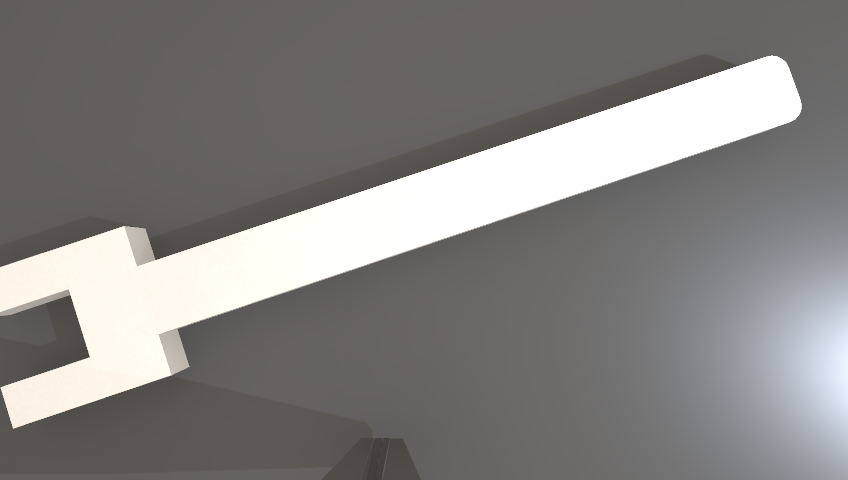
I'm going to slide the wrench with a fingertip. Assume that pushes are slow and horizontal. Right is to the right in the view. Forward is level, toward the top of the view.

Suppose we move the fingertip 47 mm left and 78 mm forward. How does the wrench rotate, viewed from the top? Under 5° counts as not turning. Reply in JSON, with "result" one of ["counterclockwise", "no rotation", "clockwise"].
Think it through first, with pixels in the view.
The push goes from (382, 457) to (216, 174).
In the view, it goes mostly up.
The center of mass is at (362, 230).
The push's line passes left of the center of mass.
Pushing up, left of the center of mass, turns it clockwise.
Answer: {"result": "clockwise"}
